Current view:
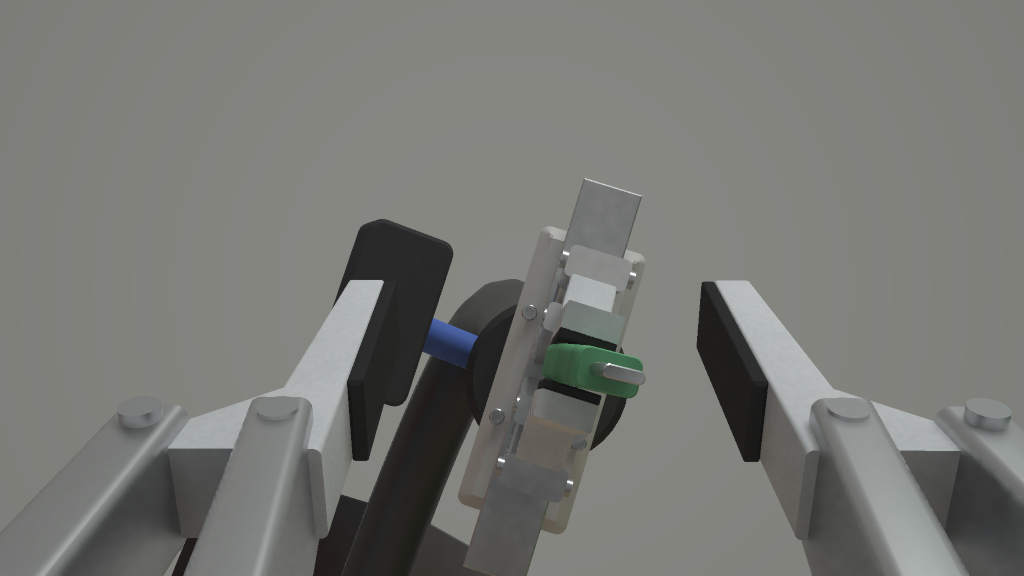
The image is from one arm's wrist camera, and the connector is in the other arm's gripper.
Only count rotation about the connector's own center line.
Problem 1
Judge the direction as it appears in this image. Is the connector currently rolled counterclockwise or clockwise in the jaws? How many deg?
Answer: 4° counterclockwise

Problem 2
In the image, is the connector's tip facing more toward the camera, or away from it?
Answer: Toward

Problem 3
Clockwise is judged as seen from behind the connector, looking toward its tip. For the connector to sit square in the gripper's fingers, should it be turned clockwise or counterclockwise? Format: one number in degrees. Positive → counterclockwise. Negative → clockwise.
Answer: 4

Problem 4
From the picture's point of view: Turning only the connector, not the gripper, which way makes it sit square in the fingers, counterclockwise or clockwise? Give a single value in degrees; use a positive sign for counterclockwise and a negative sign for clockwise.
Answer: -4
